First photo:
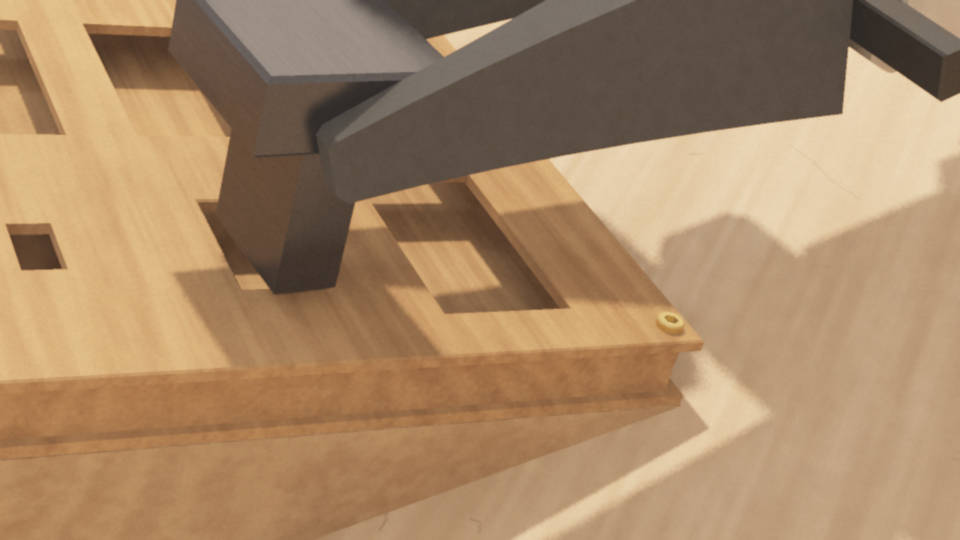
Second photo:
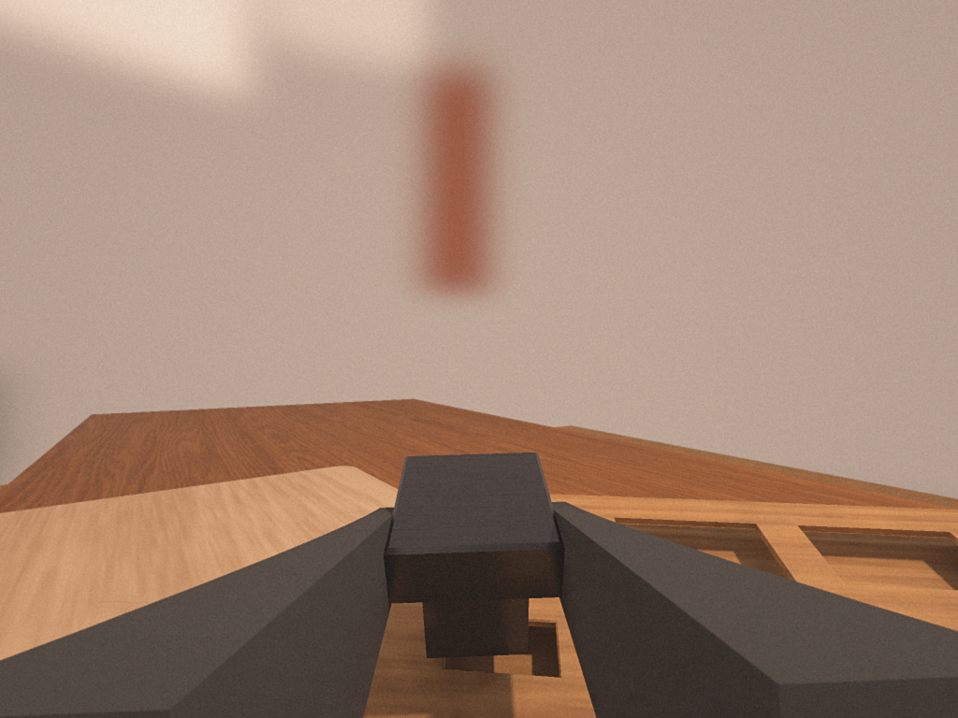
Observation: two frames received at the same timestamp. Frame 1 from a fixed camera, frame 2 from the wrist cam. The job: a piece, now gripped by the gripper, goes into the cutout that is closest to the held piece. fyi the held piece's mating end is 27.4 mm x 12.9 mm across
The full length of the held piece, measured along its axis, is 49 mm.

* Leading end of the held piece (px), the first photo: (273, 255)
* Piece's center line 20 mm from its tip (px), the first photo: (292, 166)
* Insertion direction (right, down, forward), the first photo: [-0.24, 0.83, 0.51]
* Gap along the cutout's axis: 1.5 mm
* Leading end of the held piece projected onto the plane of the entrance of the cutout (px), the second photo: (476, 642)
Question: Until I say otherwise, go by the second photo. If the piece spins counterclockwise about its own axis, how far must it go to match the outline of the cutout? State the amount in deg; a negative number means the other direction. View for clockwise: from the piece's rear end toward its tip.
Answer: -7
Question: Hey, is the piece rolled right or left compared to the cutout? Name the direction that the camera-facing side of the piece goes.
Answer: Right
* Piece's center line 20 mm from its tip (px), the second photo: (475, 583)
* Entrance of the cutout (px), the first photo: (260, 241)
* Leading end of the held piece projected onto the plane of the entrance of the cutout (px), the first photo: (271, 262)
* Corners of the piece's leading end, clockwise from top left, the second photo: (433, 623), (518, 620), (522, 653), (431, 657)
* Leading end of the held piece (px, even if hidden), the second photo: (476, 638)
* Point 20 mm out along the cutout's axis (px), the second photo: (502, 589)
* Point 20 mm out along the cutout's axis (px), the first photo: (278, 153)
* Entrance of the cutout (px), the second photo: (502, 643)
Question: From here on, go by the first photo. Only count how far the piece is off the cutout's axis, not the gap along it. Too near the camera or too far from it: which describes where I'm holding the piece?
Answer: Too near the camera.
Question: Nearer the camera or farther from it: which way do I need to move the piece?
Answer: Farther from it.
